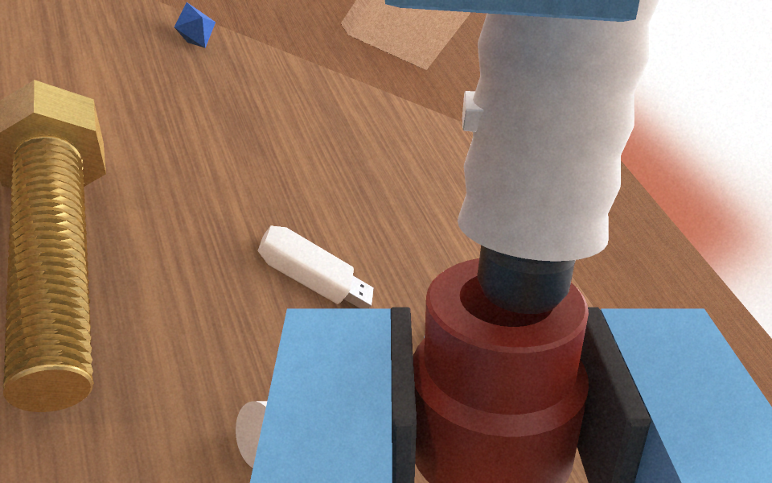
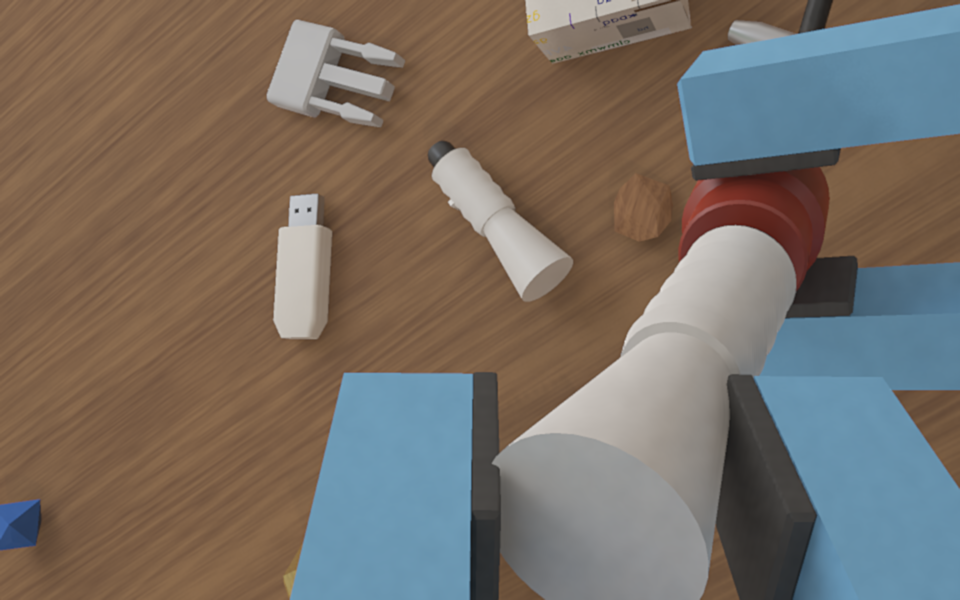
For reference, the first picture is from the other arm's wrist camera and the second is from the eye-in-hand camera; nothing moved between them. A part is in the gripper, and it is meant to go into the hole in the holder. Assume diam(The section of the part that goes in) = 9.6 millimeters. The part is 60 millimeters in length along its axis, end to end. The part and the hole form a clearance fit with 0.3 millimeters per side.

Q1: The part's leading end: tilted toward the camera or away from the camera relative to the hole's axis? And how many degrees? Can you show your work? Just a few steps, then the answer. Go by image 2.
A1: Leading end at [751, 257]
50 mm back along its center line: [628, 466]
If it were straight, that would be at [676, 495]
The difference has a component of 8.8 px toward the camera
At about 8.27 px/mm, that's 8.8 / 8.27 = 1.1 mm
Its tail end leans asin(1.1 / 50) = 1° that way, so its leading end points away from the camera
So: Away, 1°

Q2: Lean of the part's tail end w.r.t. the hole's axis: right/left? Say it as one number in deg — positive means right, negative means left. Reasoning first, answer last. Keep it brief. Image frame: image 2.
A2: Leading end at [751, 257]
50 mm back along its center line: [628, 466]
If it were straight, that would be at [676, 495]
The difference has a component of 54.0 px left
At about 11.42 px/mm, that's 54.0 / 11.42 = 4.7 mm
Its tail end leans asin(4.7 / 50) = 5° that way, so its leading end points right
So: -5

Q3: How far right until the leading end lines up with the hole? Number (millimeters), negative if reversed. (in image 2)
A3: -1.2

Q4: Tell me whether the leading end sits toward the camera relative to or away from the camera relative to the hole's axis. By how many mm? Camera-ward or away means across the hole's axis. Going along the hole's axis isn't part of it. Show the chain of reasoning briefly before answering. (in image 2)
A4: Image 2: leading end at [751, 257], hole at [740, 259]
Image 1: leading end at [520, 293], hole at [506, 297]
Let g be the gap along the axis, d the offset away from image 2's camera, and s the offset to the right in image 2
s ≈ 1.2 mm
In image 2 it looks -0.7 mm out along the axis: 0.45 g + 0.89 d - 0.01 s = -0.7
In image 1 it looks 0.6 mm out along the axis: 0.82 g + 0.11 d - 0.56 s = 0.6
Solving: g = 1.8 mm, d = -1.7 mm
So: Toward, 1.7 mm
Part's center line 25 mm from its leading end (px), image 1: [560, 53]
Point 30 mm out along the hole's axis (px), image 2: [702, 374]
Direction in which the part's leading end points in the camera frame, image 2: [0.47, -0.42, 0.78]
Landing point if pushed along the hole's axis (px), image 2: [753, 251]
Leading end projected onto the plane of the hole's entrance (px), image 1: [519, 307]

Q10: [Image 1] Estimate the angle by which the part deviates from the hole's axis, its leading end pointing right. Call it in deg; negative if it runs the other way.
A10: -2

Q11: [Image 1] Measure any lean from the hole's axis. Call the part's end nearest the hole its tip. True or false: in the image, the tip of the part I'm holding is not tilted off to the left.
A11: False

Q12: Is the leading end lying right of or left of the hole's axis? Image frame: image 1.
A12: Right

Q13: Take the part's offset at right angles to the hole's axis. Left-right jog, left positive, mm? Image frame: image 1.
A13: 1.5 mm
